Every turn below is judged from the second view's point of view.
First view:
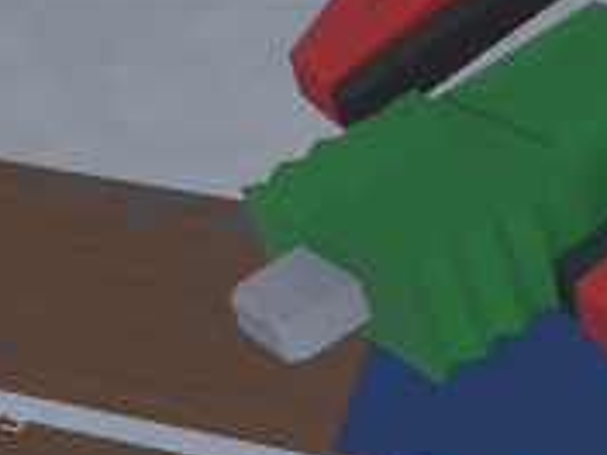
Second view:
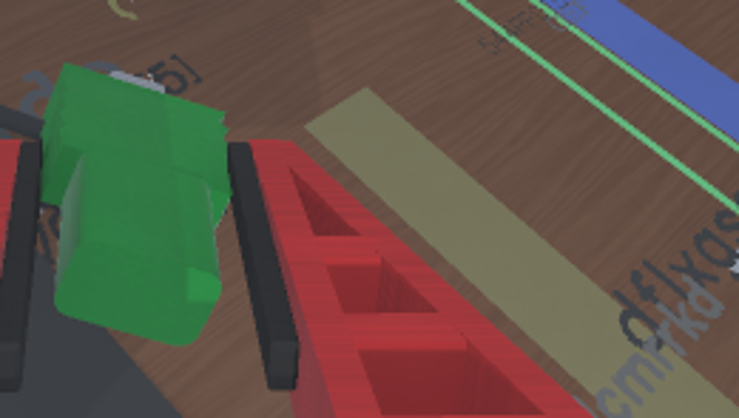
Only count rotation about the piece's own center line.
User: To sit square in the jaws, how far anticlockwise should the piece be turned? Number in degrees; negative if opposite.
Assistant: 19.5
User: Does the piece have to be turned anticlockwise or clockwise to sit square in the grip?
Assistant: Anticlockwise
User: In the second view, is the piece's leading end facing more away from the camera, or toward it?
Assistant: Away
